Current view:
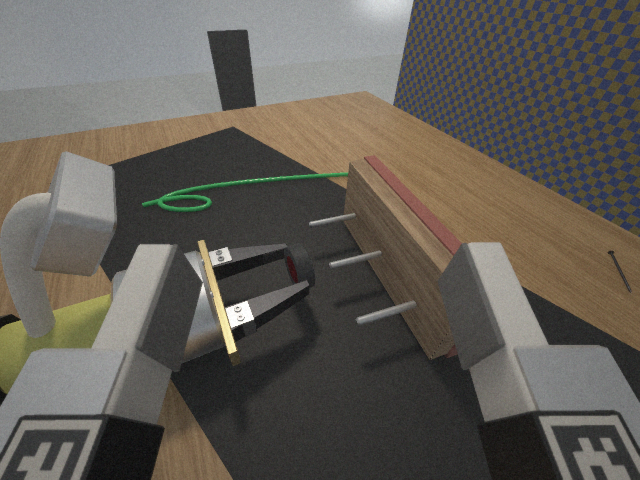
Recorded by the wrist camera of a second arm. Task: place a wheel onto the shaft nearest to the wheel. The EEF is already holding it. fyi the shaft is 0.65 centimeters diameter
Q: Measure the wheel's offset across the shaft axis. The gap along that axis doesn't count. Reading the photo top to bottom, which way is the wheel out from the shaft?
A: Toward the top
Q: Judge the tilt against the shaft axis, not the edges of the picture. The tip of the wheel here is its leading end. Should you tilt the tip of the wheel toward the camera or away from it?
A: toward
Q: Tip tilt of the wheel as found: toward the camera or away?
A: As found, the tip is tilted 5° away from the camera.
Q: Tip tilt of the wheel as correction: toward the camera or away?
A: As correction, the tip should be tilted 5° toward the camera.
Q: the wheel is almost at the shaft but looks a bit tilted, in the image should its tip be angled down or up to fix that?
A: its tip should be angled down.
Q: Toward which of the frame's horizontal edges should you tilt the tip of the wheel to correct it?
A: Toward the bottom edge
